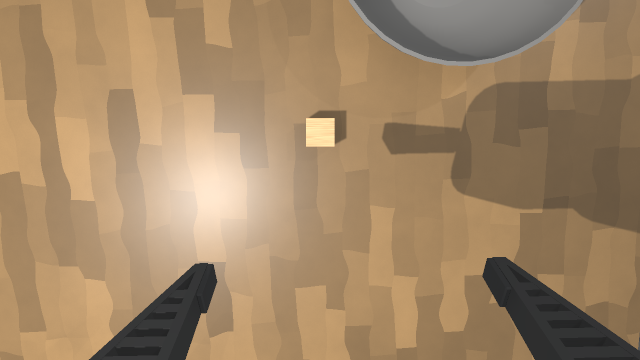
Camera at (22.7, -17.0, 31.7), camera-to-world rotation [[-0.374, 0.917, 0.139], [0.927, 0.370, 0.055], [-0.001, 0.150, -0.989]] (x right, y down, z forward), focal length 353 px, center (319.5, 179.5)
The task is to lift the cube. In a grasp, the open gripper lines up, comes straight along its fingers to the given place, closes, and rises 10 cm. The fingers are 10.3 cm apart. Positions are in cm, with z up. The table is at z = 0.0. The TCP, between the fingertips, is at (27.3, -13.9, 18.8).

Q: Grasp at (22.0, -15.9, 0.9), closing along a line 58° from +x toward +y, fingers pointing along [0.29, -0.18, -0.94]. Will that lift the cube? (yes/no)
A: no
